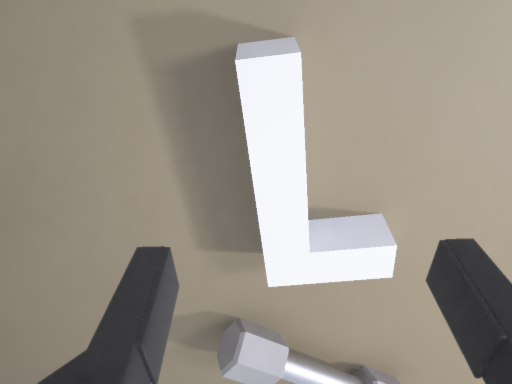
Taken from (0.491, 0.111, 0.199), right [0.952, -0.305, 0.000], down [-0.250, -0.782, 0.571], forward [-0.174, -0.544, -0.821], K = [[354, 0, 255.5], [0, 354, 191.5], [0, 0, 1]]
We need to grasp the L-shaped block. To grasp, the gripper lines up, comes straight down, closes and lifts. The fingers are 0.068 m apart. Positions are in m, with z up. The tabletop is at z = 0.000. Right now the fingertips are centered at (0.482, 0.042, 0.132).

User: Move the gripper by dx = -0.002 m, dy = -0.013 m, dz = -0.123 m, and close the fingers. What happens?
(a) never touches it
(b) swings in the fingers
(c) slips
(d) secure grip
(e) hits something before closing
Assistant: d

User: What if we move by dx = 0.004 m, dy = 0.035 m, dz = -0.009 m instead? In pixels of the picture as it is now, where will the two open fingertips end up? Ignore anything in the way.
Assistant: (134, 135) and (428, 126)

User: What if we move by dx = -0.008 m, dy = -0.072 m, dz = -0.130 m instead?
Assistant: (245, 197) and (345, 194)

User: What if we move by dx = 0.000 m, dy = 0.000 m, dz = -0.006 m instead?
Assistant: (179, 250) and (422, 244)

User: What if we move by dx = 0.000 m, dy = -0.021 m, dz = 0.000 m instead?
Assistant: (205, 313) and (434, 308)

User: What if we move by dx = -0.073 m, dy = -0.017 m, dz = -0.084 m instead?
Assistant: (91, 198) and (220, 194)
